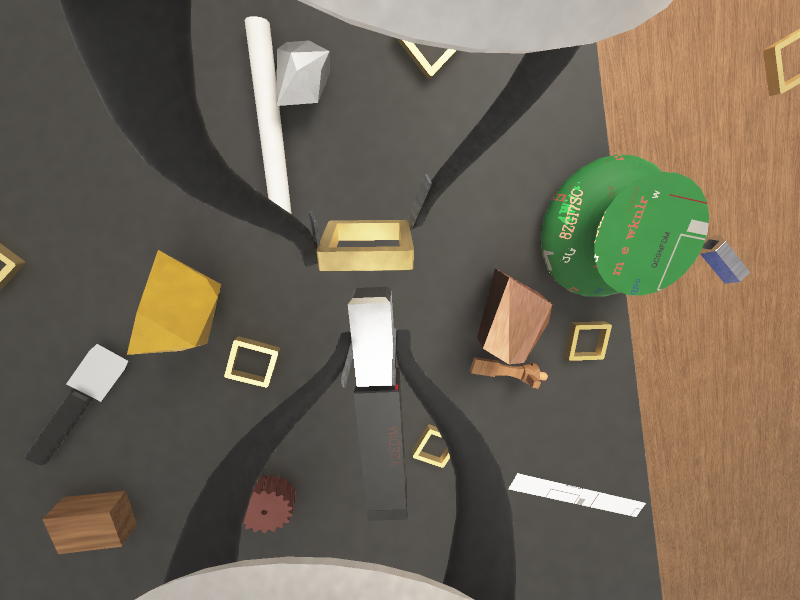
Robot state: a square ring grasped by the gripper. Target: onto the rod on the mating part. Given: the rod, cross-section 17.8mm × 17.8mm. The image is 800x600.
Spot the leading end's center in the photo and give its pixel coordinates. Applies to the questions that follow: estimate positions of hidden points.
[367, 252]
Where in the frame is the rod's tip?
[370, 292]
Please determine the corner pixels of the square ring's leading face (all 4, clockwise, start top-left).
[330, 237], [407, 236], [413, 270], [318, 272]
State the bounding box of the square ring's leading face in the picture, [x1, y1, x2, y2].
[318, 236, 413, 272]
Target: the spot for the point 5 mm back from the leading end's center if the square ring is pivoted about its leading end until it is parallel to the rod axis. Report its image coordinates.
[366, 240]
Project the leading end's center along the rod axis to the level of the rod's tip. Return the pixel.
[371, 291]
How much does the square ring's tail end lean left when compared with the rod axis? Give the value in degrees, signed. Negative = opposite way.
-2
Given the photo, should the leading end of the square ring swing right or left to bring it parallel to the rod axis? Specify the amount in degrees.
2° right
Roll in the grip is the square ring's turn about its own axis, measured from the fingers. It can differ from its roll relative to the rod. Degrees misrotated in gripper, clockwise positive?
+22°
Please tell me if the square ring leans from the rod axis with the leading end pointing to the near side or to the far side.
far side
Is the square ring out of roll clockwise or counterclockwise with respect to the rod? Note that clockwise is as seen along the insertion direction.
counterclockwise
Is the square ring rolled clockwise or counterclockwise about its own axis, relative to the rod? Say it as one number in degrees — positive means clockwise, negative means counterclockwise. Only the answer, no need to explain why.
-3
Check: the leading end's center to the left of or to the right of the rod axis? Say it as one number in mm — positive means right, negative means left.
+0.4
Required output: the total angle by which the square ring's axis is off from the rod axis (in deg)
11
